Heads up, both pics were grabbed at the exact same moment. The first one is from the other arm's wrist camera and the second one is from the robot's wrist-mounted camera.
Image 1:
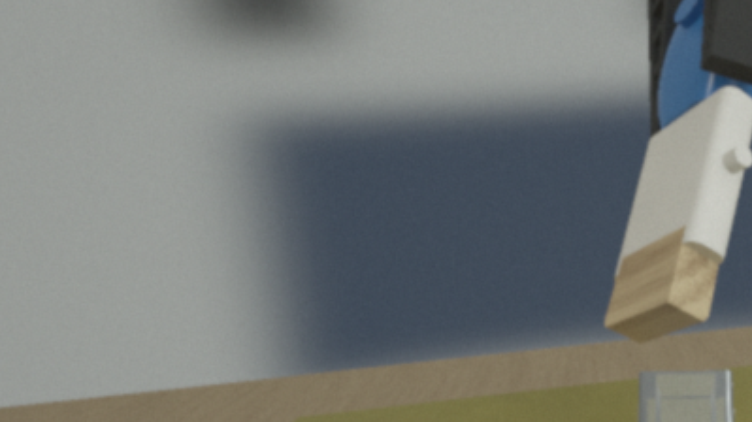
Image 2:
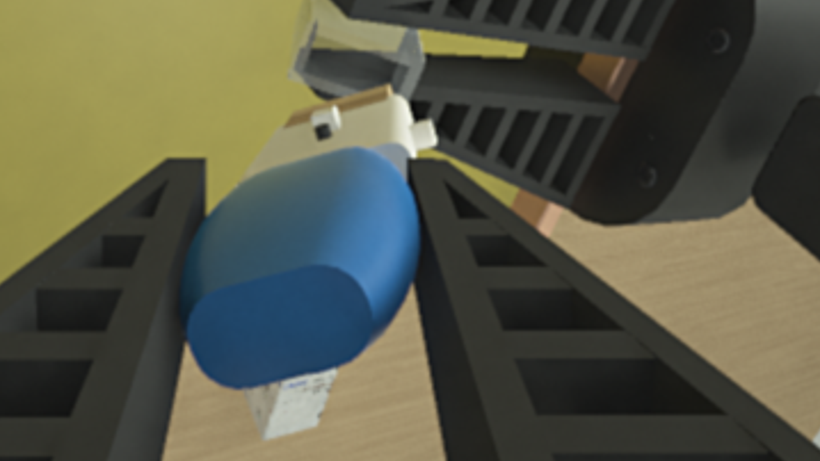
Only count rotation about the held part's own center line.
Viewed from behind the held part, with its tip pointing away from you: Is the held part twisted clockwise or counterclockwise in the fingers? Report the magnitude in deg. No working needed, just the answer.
Counterclockwise, 17.3 degrees
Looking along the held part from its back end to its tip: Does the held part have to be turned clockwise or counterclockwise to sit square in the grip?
Clockwise
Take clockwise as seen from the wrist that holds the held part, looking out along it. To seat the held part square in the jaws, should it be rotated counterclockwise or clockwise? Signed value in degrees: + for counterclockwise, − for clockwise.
-17.3
